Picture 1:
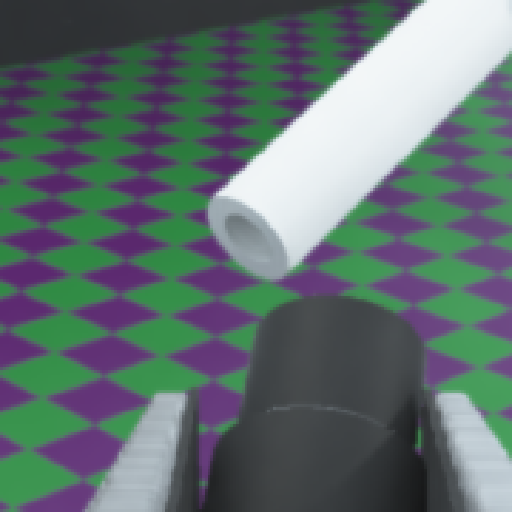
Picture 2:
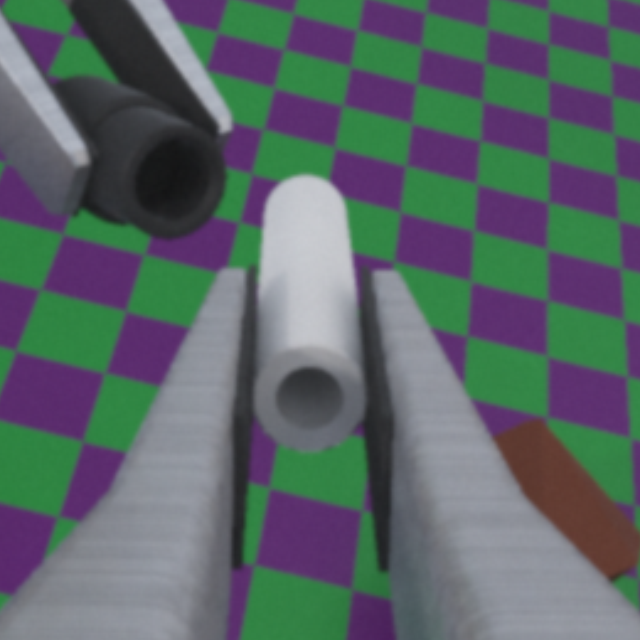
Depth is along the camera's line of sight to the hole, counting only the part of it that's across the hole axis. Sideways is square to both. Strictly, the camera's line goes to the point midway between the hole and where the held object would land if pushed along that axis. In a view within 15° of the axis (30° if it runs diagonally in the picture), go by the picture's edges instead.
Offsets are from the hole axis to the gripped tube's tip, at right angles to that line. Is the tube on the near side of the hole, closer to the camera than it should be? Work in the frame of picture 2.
No
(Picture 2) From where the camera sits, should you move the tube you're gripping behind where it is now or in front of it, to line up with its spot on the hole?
In front
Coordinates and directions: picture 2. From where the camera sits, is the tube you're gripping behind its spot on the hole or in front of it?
Behind
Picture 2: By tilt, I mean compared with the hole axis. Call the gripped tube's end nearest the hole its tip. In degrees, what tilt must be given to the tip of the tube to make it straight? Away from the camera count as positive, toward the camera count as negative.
-28°
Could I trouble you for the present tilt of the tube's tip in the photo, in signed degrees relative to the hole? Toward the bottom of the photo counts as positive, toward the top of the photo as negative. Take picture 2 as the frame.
-14°
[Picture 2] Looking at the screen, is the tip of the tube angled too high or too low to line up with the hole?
Too high
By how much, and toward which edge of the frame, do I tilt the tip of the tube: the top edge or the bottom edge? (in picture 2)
14° toward the bottom edge
